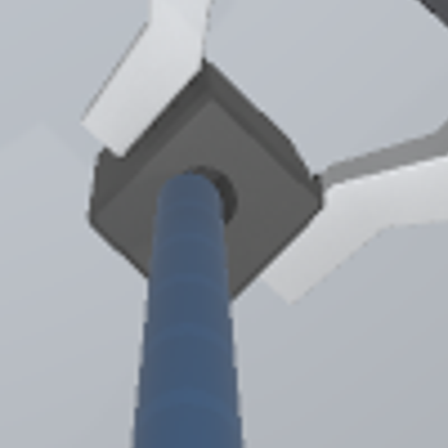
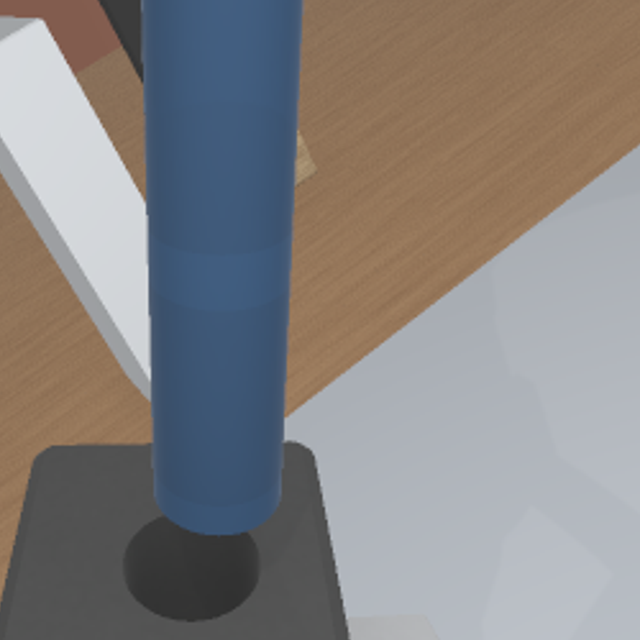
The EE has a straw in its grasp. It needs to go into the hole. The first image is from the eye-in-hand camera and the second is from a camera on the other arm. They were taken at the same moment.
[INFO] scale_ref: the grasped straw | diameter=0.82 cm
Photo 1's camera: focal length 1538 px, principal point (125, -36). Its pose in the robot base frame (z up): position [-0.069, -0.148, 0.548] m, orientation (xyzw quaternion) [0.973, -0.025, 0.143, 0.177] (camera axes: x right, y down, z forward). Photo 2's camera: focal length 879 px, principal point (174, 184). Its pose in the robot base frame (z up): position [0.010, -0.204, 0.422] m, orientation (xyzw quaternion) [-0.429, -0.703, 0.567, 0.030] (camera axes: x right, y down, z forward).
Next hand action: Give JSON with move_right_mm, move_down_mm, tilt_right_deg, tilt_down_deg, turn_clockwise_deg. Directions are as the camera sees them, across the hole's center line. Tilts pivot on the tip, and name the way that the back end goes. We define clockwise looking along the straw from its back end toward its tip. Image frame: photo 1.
{"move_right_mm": 1.9, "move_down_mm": 0.6, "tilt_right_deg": 2, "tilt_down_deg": 0, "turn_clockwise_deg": 0}
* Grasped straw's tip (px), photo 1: (189, 205)
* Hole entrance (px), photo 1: (202, 201)
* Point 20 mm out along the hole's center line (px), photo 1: (209, 236)
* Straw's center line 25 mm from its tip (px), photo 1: (188, 253)
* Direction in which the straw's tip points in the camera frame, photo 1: [0.04, -0.06, 1.00]
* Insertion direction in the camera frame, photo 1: [0.01, -0.05, 1.00]
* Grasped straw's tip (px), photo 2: (217, 487)
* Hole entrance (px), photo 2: (191, 562)
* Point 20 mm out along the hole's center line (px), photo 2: (182, 304)
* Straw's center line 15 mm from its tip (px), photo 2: (219, 283)
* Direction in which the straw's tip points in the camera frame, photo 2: [0.01, 0.92, 0.38]
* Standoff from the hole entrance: 5.6 mm
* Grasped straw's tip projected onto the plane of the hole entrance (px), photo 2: (218, 551)
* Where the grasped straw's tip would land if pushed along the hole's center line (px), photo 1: (187, 196)
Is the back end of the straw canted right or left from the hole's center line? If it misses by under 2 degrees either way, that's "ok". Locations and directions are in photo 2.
ok
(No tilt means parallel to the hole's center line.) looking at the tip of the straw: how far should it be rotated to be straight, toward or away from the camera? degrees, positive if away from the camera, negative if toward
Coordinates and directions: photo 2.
+2°
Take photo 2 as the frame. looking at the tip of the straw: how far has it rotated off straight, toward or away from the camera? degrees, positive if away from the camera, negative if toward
-2°
